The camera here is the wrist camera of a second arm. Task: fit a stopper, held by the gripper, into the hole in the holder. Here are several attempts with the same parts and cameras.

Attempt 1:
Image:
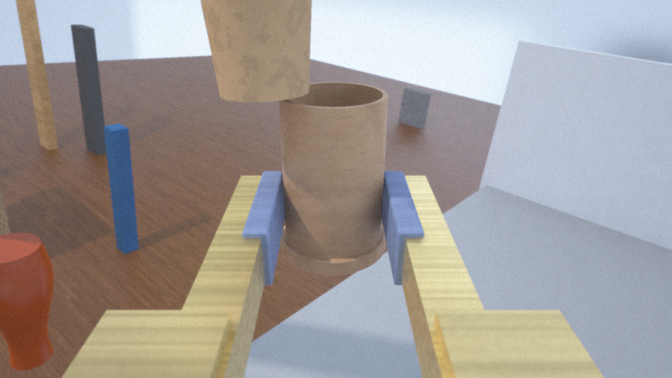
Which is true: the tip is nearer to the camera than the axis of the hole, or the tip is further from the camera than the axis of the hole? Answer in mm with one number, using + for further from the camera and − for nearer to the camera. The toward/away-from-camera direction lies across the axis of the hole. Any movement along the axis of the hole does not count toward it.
-3
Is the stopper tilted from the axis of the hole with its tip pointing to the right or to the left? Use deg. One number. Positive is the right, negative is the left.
1
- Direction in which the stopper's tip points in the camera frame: [0.03, 0.92, 0.38]
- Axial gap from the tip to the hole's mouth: 1 mm

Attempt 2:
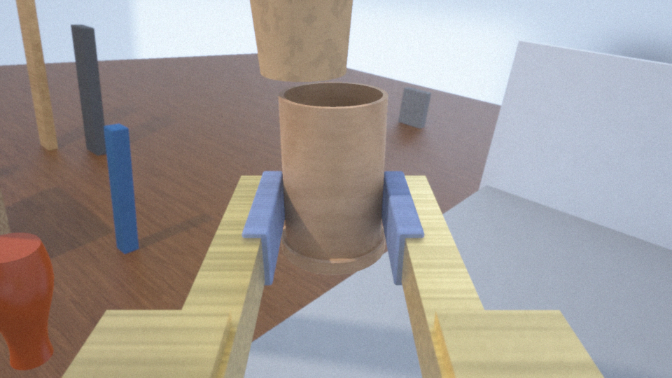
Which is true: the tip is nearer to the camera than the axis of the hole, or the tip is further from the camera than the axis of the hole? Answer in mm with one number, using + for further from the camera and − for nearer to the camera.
2
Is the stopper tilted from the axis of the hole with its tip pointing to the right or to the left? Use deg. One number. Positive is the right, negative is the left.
0
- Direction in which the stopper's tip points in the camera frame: [0.00, 0.89, 0.45]
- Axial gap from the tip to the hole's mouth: 5 mm

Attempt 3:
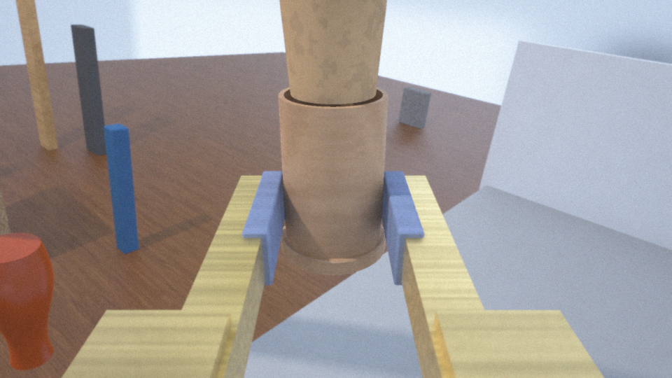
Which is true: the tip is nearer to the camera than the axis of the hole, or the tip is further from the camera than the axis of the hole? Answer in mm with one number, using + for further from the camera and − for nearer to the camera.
0
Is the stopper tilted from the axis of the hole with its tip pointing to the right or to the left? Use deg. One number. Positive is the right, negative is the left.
0
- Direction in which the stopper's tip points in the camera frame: [0.00, 0.90, 0.43]
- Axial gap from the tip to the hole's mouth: 0 mm

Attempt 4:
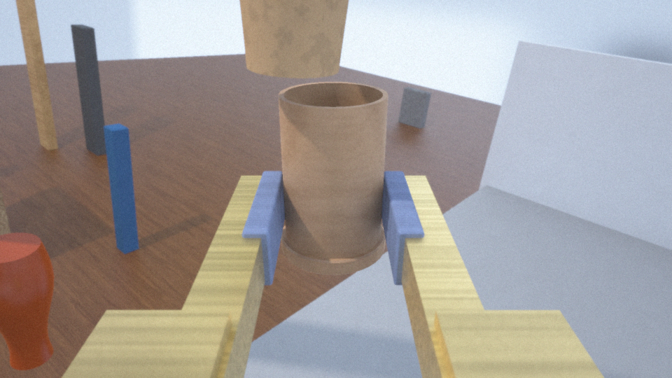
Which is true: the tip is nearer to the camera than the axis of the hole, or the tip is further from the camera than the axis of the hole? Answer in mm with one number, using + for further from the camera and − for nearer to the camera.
-5
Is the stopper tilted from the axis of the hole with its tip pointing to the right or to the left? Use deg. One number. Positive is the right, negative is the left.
-3
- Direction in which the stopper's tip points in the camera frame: [-0.06, 0.90, 0.43]
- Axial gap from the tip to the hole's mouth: 8 mm

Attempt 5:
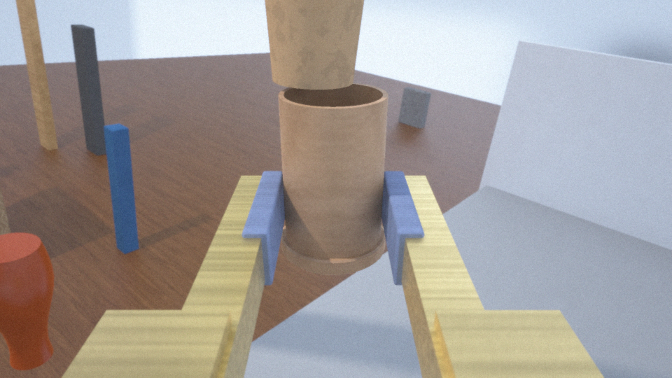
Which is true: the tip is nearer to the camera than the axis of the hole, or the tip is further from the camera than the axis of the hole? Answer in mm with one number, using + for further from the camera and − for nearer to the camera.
9
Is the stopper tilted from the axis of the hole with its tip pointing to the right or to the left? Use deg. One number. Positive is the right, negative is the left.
-2
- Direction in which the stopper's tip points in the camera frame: [-0.04, 0.91, 0.42]
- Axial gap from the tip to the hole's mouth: 2 mm

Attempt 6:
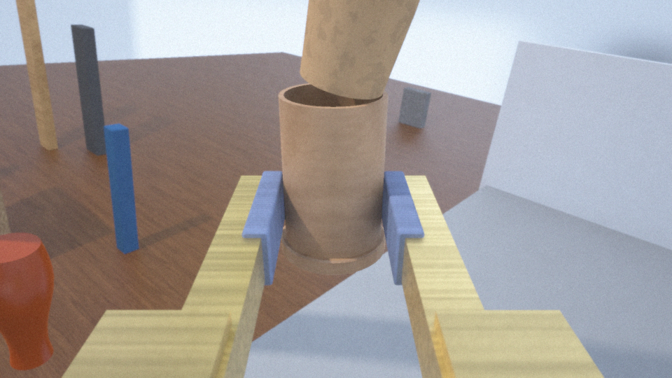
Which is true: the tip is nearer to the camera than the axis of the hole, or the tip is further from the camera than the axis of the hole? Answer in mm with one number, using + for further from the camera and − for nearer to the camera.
1
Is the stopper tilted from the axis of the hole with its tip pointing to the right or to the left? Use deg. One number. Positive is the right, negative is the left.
-14
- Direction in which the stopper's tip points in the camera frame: [-0.24, 0.83, 0.51]
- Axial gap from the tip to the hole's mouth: 3 mm

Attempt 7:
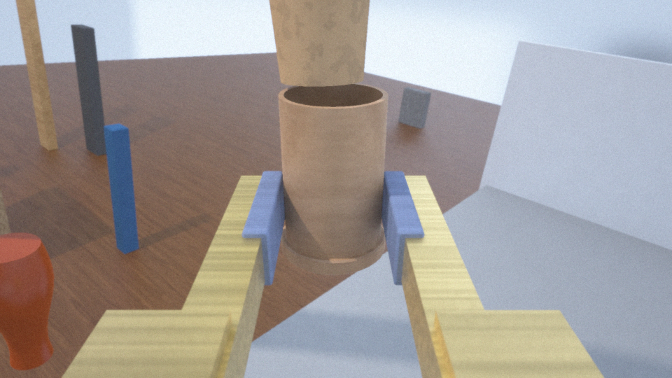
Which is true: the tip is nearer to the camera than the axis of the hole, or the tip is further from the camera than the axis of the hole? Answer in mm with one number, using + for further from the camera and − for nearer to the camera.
5
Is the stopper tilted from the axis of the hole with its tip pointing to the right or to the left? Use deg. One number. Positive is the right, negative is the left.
1
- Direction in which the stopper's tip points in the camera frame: [0.02, 0.93, 0.36]
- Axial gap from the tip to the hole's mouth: 2 mm
